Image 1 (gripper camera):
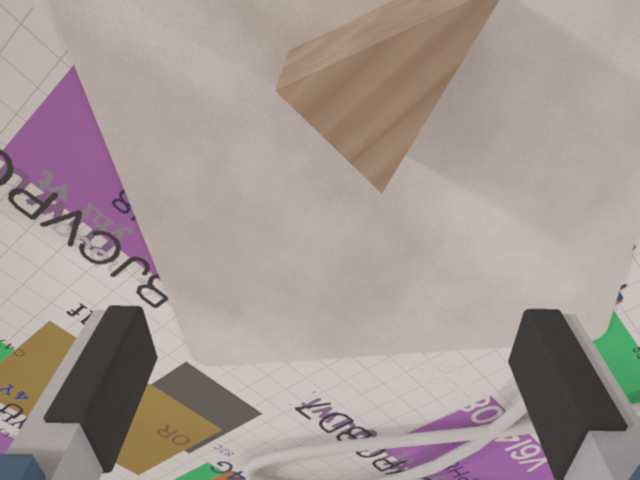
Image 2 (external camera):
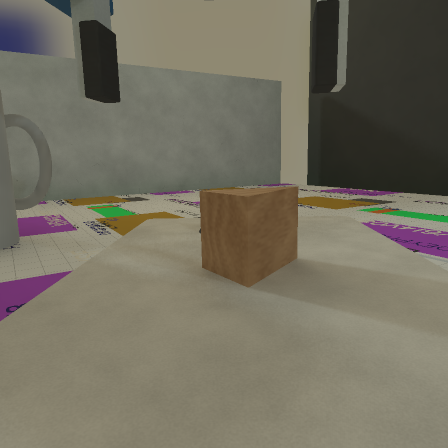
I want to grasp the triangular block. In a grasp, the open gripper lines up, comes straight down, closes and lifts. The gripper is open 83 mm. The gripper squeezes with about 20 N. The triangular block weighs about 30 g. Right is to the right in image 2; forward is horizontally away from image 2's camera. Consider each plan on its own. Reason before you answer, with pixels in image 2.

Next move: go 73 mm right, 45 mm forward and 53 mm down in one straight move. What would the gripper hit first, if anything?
Path of the gripper's tip: (208, 95) to (345, 205)
Height above the table: 87 mm to 34 mm
After 83 mm, a finger hits the triangular block at (233, 192).
Answer: The triangular block

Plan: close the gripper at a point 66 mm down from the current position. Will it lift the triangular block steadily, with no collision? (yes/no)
Open fingertips: (123, 250) and (309, 253)
Their height above the table: 21 mm
Way in: clear.
Between the pads: nothing. They close 6 mm to the side of it.
Answer: no

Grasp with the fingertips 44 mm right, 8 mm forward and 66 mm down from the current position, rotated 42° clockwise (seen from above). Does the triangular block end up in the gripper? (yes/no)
Open fingertips: (246, 231) and (397, 263)
Their height above the table: 22 mm
Way in: a finger hits the triangular block at (225, 191).
Answer: no

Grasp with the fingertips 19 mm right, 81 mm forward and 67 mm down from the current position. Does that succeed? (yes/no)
Open fingertips: (184, 221) and (309, 221)
Their height above the table: 20 mm
Way in: clear.
Between the pads: nothing. They close 9 mm to the side of it.
Answer: no

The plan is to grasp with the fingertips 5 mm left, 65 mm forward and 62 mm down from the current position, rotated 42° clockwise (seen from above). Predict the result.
Open fingertips: (172, 211) and (255, 227)
Their height above the table: 25 mm
Way in: a finger hits the triangular block at (274, 192).
Answer: A finger hits the triangular block on the way in.
